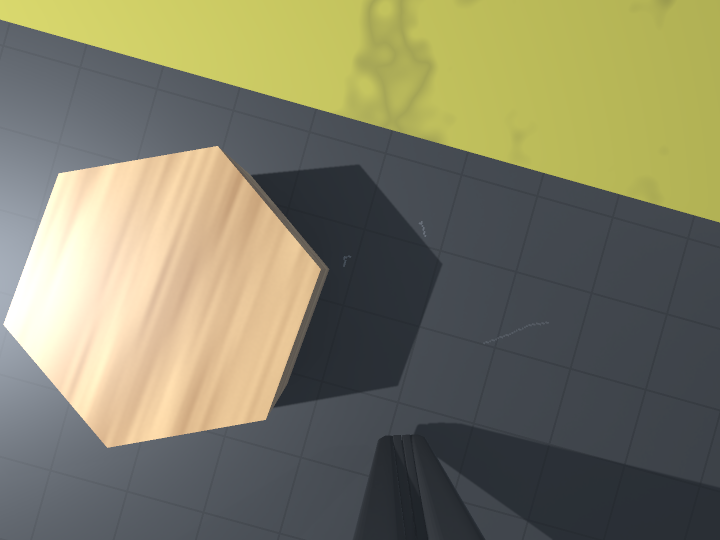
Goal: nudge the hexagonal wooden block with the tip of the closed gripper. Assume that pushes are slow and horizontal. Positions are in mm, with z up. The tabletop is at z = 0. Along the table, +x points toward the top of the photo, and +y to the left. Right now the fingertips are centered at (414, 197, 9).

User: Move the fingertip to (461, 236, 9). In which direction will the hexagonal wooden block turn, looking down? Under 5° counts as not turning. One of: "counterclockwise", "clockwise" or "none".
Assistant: counterclockwise
